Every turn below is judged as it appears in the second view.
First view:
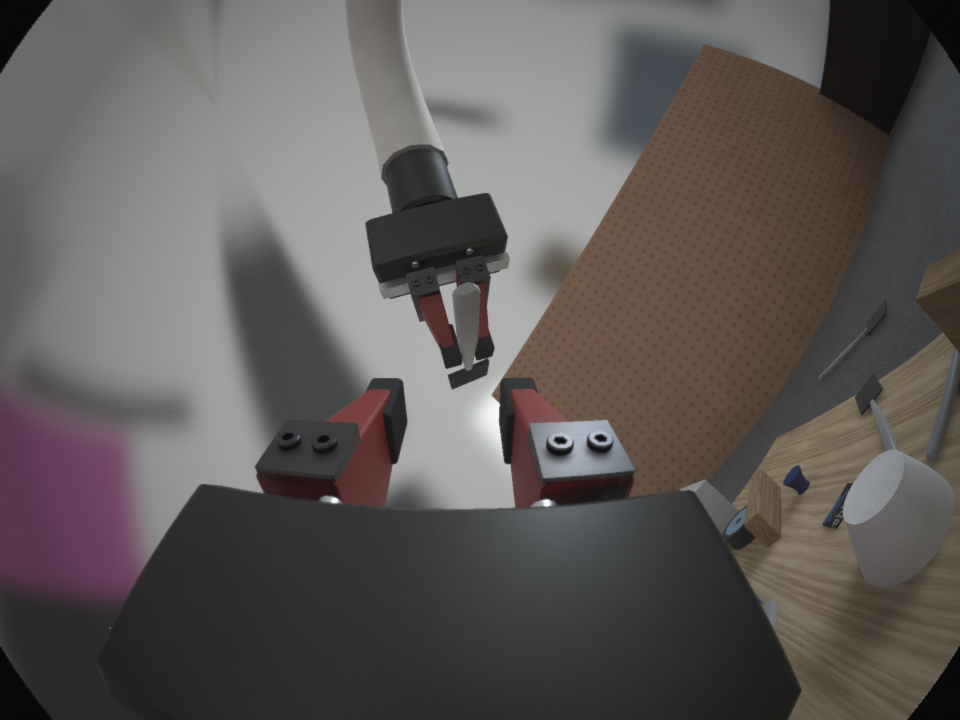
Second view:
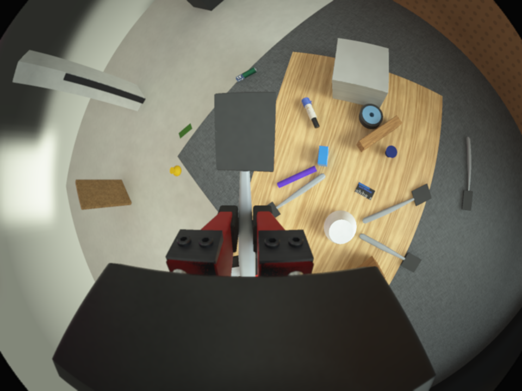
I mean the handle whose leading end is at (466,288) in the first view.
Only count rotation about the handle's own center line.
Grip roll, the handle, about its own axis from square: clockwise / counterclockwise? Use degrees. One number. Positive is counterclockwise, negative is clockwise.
-7
